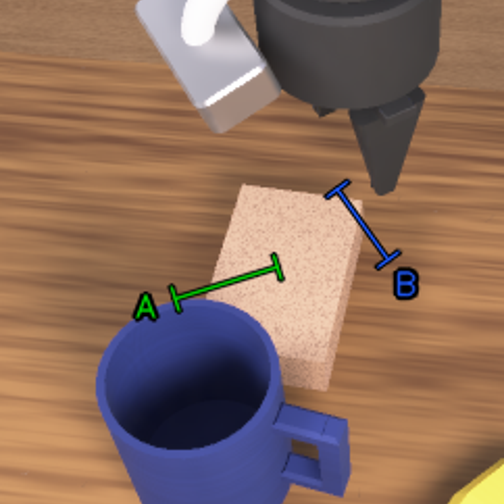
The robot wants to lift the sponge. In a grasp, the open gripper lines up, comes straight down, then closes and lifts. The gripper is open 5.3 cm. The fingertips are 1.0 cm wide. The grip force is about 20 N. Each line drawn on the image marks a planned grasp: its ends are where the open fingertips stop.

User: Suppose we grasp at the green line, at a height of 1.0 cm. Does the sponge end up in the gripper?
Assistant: No.
